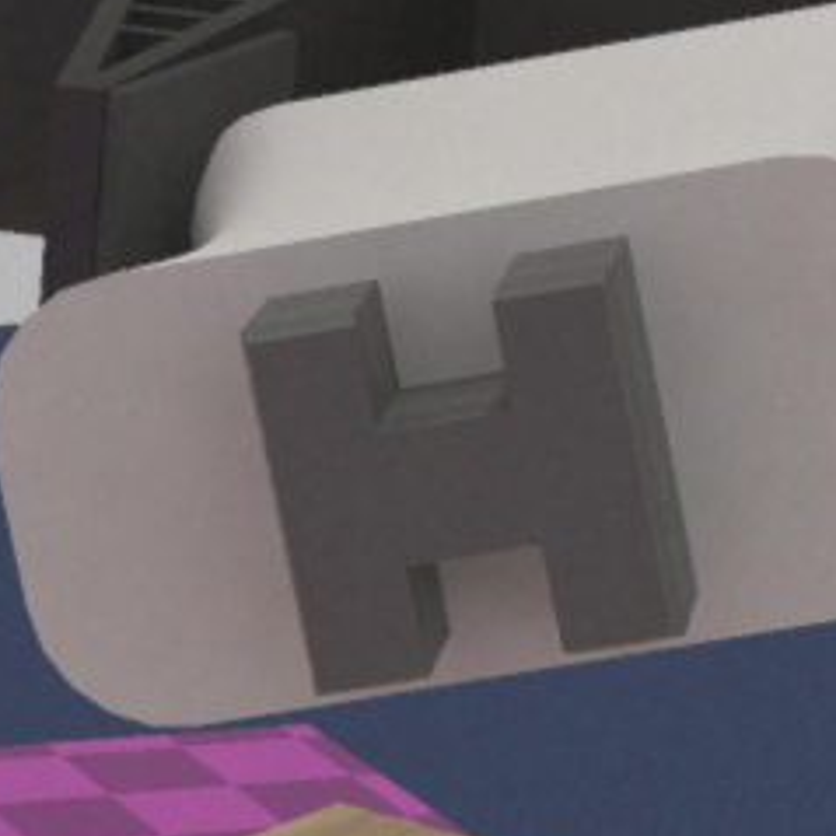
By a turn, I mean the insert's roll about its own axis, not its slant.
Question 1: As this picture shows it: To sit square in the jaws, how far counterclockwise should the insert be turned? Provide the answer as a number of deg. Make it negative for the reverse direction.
-16
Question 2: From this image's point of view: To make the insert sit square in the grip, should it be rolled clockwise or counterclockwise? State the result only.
Clockwise
